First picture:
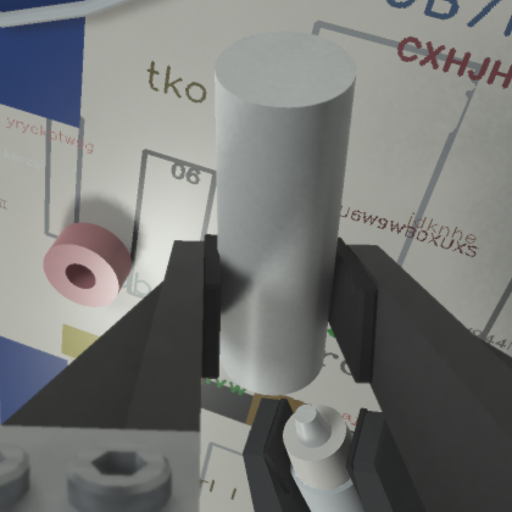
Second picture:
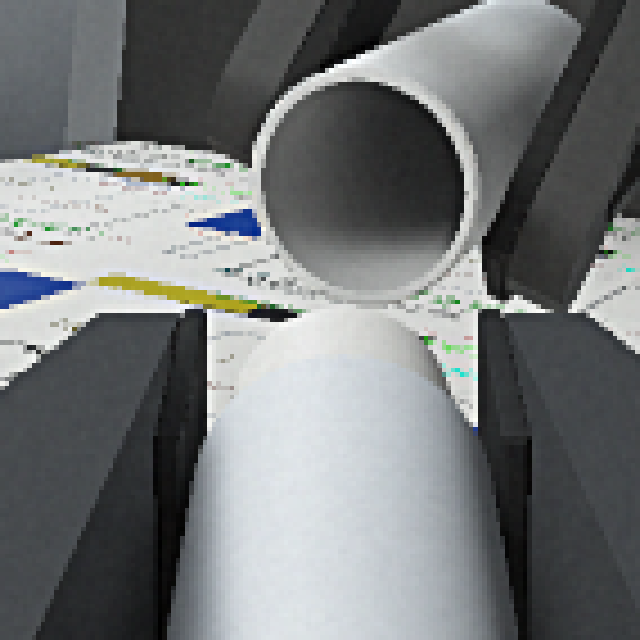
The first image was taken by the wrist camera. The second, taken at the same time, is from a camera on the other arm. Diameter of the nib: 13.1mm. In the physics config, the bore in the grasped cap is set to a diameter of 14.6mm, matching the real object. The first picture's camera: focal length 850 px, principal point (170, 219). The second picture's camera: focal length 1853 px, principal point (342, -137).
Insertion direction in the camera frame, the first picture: [0.36, 0.70, 0.62]
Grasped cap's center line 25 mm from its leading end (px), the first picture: (276, 240)
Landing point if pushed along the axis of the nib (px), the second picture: (365, 311)
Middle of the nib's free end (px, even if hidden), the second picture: (342, 366)

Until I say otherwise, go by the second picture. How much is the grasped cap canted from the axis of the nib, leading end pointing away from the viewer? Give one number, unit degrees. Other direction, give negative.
-7.0

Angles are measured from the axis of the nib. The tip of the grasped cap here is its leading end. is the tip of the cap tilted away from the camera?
no
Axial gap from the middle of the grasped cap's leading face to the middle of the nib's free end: 22.6 mm

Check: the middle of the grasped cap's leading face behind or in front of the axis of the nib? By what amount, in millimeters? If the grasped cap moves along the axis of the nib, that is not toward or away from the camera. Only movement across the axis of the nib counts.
3.2 mm in front
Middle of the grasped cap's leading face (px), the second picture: (361, 186)
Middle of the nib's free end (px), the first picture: (305, 413)
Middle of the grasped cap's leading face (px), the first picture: (271, 353)
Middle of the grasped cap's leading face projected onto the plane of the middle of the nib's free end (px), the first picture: (307, 430)
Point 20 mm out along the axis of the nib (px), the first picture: (273, 346)
